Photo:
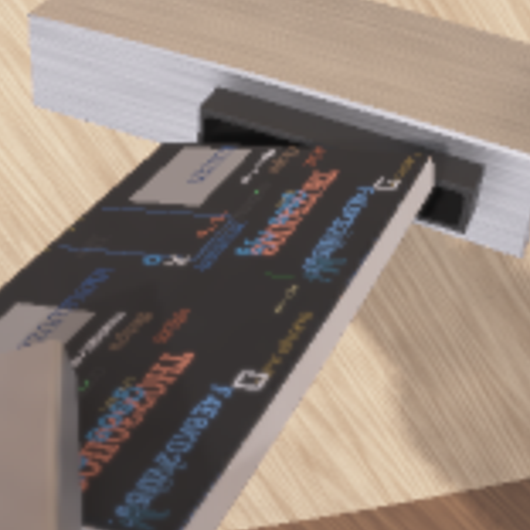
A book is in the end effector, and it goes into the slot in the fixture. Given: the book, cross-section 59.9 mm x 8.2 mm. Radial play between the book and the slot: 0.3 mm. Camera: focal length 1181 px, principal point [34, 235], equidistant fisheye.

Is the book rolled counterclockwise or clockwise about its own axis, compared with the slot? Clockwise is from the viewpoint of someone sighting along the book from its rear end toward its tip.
Counterclockwise

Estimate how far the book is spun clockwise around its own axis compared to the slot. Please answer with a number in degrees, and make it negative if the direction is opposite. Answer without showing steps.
-15

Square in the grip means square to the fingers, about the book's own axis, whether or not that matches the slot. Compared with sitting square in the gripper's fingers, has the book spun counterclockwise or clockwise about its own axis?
Clockwise

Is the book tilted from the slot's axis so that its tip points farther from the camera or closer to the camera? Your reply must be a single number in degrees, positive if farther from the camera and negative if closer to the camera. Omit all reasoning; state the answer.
7

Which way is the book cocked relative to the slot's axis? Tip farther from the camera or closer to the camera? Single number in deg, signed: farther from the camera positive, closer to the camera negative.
7

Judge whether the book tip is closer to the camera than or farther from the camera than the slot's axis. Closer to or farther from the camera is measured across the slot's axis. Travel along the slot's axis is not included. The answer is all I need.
Closer

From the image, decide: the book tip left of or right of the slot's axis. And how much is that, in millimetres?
Left, 7 mm

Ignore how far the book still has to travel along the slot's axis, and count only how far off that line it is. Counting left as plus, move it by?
-7 mm

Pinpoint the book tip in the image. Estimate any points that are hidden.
[293, 162]

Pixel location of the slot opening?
[329, 170]

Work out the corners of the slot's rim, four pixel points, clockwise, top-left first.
[203, 115], [465, 194], [458, 228], [202, 148]

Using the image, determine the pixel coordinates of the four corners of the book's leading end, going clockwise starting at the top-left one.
[165, 144], [429, 155], [431, 184], [170, 170]

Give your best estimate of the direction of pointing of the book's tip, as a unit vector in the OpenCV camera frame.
[0.52, -0.45, 0.72]

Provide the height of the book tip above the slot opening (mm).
10 mm

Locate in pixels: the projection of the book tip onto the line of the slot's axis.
[312, 195]

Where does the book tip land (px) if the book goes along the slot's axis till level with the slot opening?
[311, 138]
